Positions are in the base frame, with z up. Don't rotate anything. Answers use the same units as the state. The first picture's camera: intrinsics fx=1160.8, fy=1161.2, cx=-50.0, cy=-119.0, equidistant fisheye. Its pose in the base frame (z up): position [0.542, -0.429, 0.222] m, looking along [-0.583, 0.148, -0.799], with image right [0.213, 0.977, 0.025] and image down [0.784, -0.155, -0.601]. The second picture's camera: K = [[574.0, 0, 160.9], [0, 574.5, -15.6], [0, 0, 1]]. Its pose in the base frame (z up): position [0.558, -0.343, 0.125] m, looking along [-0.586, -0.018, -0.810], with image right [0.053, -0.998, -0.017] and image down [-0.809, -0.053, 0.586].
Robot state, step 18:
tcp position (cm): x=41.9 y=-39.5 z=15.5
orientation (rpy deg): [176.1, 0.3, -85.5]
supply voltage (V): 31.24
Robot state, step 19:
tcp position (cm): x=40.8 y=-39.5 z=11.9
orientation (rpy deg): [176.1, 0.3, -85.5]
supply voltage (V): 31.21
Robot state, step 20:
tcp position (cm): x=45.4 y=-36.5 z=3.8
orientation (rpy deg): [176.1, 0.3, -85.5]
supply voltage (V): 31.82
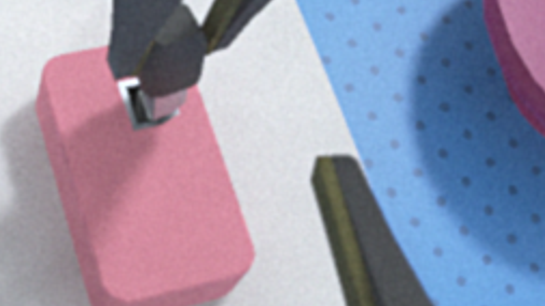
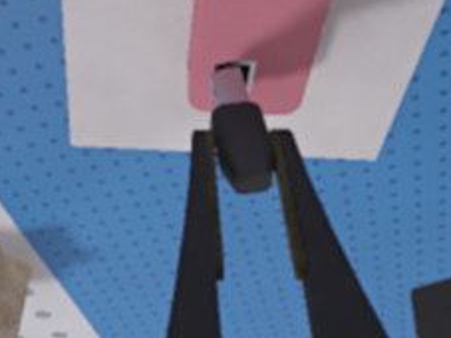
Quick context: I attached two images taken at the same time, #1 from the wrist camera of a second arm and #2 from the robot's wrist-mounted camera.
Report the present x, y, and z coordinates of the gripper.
x=45.4 y=-36.5 z=3.8
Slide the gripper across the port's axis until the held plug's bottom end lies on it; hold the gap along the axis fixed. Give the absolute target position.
x=45.4 y=-36.7 z=3.8
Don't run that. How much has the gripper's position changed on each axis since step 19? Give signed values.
x=4.6 y=3.0 z=-8.1
